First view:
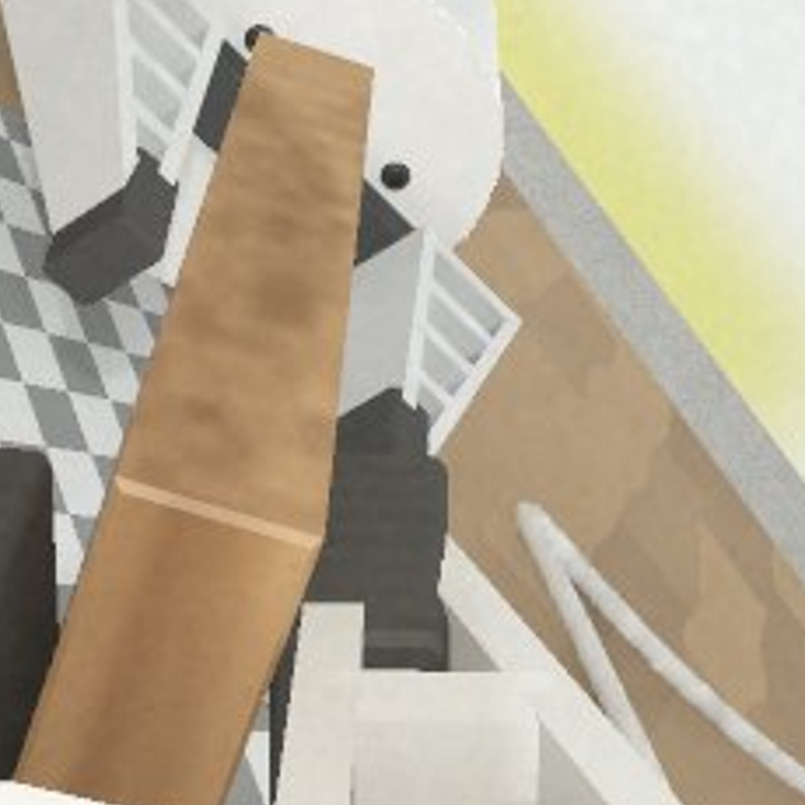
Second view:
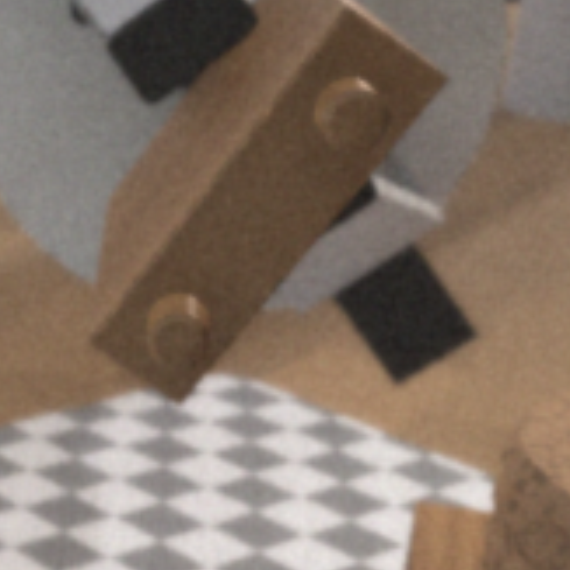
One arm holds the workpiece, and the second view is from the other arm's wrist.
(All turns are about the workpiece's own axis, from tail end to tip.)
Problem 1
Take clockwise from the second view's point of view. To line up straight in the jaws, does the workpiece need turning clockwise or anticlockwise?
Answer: Clockwise

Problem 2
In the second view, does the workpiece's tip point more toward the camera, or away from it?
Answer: Toward
